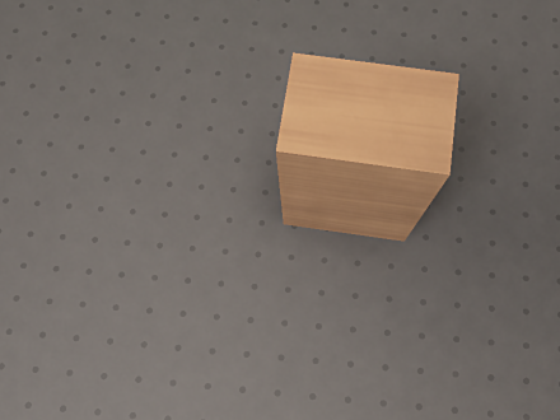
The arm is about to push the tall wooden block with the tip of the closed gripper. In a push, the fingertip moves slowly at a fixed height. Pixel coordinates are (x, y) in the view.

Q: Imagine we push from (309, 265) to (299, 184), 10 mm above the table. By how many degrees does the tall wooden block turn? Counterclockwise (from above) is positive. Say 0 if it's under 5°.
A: -31
